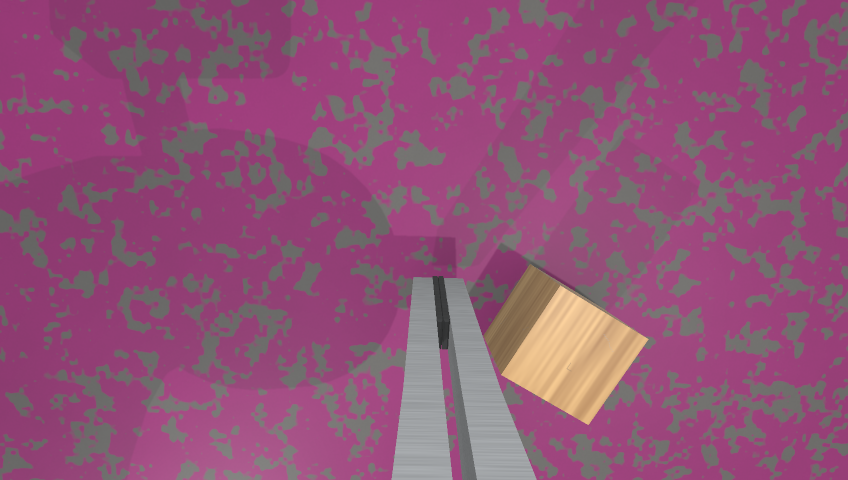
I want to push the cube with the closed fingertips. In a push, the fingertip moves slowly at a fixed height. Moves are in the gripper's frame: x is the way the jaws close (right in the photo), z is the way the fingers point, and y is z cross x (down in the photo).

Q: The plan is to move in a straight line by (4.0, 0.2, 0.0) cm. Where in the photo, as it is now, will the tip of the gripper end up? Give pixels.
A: (546, 295)

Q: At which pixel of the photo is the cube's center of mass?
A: (556, 337)

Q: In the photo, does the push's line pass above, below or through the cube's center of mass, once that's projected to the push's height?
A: Above it

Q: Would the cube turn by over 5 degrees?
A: Yes
